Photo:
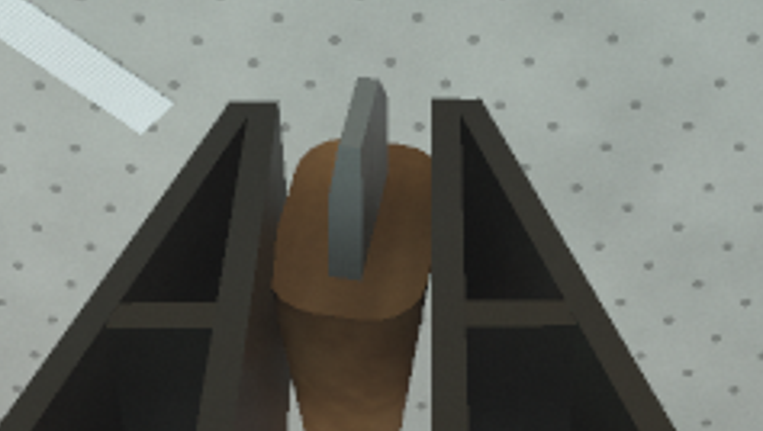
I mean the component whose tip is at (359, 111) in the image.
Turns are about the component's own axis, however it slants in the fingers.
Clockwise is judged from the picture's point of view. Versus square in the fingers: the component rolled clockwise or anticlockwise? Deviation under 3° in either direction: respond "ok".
Clockwise
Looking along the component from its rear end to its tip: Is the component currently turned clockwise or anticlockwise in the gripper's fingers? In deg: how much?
Anticlockwise, 9°
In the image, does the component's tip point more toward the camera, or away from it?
Toward
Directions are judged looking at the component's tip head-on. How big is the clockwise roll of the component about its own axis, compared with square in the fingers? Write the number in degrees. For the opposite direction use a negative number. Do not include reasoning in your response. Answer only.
9
